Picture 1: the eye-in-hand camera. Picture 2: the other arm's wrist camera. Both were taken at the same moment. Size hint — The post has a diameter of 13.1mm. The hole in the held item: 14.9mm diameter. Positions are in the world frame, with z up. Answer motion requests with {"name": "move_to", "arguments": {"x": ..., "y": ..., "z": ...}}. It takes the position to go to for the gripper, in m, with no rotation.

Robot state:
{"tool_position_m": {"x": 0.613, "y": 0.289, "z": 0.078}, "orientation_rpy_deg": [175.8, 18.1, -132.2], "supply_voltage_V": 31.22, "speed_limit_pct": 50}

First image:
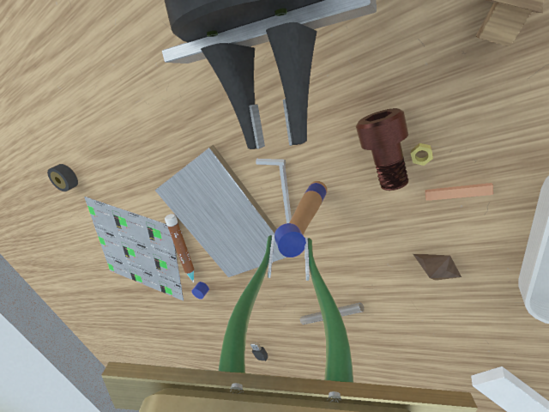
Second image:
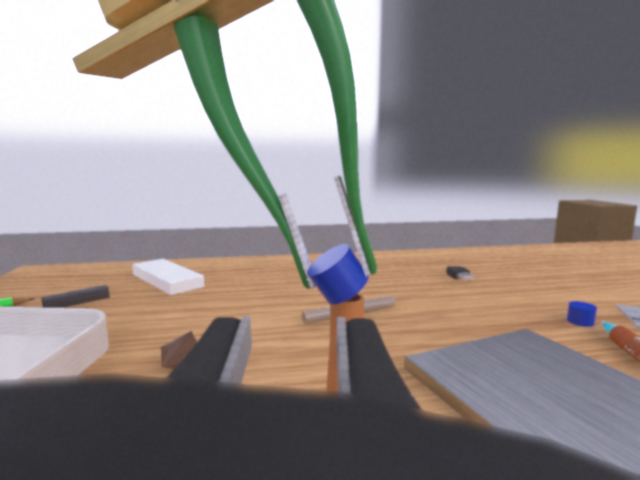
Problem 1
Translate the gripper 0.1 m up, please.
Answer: {"name": "move_to", "arguments": {"x": 0.613, "y": 0.289, "z": 0.178}}
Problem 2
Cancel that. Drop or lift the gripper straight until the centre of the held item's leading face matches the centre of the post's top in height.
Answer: {"name": "move_to", "arguments": {"x": 0.613, "y": 0.289, "z": 0.073}}
